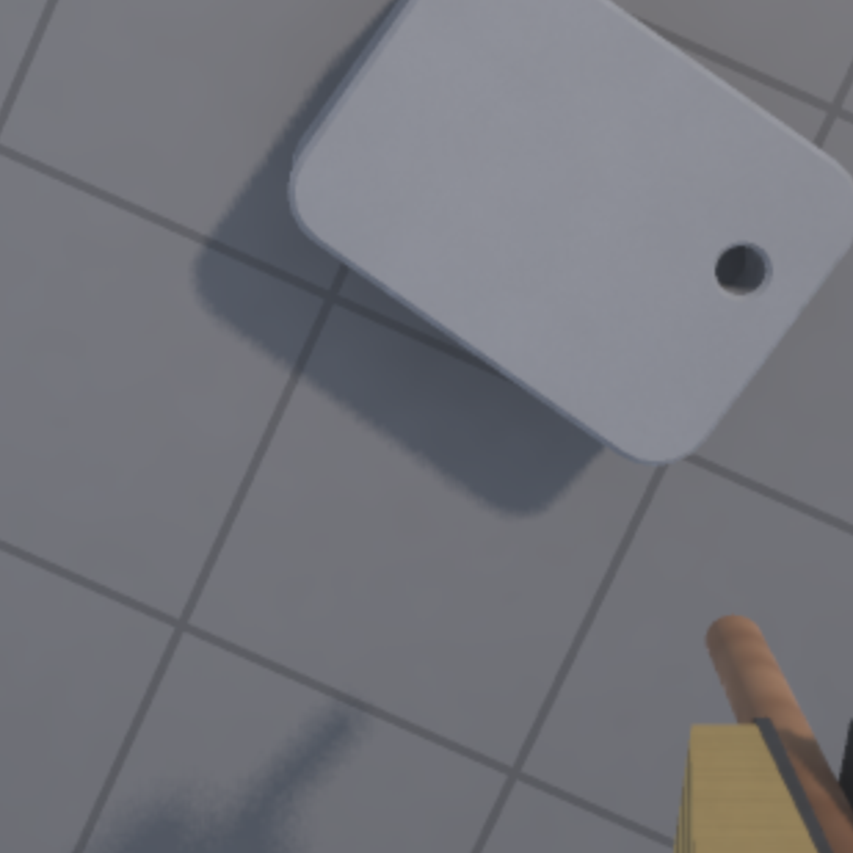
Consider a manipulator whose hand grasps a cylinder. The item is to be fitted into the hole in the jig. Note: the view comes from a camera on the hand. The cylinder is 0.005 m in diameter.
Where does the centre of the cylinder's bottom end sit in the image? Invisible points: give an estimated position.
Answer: [732, 637]
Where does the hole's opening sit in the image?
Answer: [742, 271]
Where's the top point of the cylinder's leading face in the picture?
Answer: [733, 618]
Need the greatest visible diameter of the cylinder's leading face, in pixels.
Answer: 42 px
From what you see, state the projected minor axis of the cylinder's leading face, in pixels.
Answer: 39 px
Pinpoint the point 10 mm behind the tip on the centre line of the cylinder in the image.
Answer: [762, 703]
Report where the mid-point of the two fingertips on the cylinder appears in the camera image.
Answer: [796, 788]
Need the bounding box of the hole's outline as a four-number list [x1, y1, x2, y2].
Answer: [716, 246, 767, 296]
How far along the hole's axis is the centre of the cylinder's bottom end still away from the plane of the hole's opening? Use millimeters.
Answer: 31.1 mm
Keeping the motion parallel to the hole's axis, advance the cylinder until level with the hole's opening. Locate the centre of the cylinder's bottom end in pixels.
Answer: [640, 500]
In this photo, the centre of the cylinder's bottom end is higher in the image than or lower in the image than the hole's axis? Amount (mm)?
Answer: lower, 26.5 mm
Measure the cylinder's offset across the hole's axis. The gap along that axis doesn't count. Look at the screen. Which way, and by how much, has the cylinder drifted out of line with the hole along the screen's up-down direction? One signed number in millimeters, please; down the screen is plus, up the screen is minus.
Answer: +26.5 mm
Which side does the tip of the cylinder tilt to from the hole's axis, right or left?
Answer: right
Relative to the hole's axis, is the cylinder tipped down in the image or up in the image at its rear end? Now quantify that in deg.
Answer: down, 1.9 degrees
